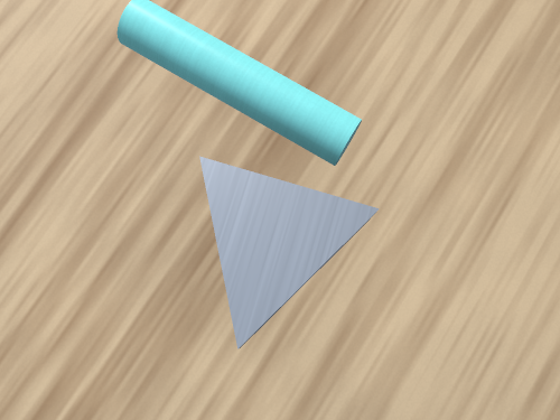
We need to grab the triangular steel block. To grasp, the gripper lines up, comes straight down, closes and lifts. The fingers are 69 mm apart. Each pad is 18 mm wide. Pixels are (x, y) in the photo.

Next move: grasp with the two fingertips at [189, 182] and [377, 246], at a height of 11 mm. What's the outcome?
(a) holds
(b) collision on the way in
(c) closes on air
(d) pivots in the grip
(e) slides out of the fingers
a
